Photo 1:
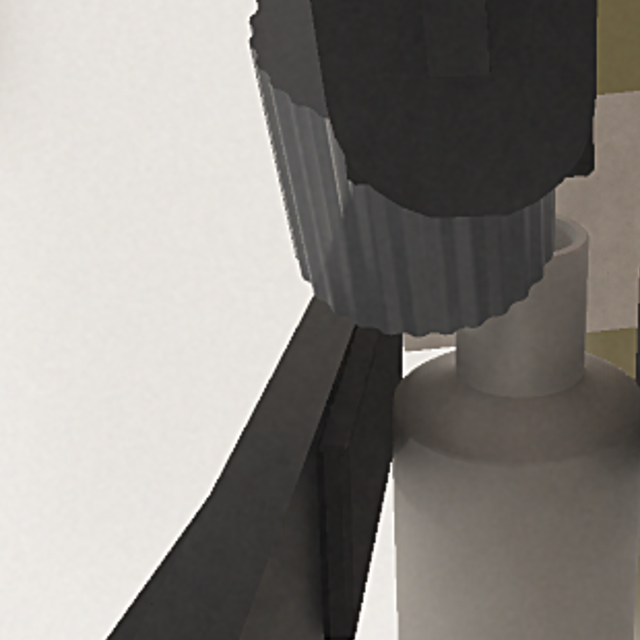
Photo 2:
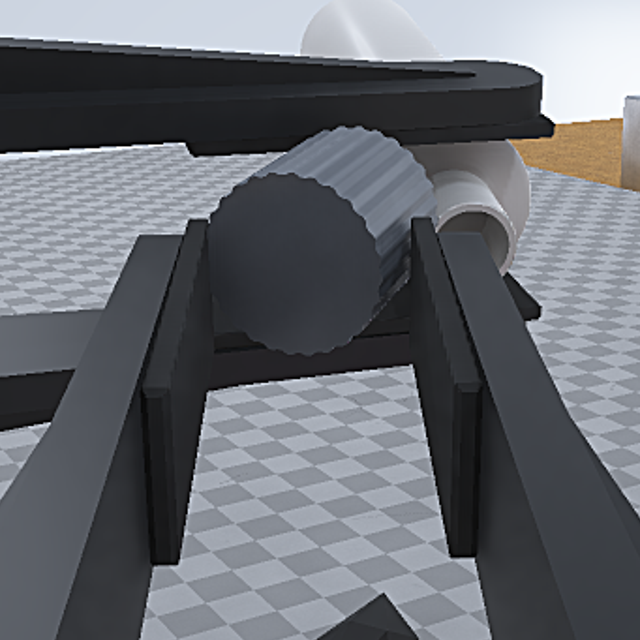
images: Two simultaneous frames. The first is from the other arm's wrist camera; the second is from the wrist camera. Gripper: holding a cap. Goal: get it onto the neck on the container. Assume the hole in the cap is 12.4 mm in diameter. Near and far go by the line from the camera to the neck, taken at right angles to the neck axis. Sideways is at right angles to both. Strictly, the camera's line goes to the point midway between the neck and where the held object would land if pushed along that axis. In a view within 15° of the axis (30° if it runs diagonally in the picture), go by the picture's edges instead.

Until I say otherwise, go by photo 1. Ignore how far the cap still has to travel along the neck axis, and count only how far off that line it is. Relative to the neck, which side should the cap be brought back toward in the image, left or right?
Right
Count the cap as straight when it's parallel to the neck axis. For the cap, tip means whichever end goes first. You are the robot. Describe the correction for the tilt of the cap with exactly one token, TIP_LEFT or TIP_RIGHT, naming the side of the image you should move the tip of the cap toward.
TIP_LEFT
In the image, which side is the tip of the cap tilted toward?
Right
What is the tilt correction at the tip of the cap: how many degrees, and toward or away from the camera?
26° toward the camera
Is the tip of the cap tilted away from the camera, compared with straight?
Yes
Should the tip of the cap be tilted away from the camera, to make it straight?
No
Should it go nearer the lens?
No
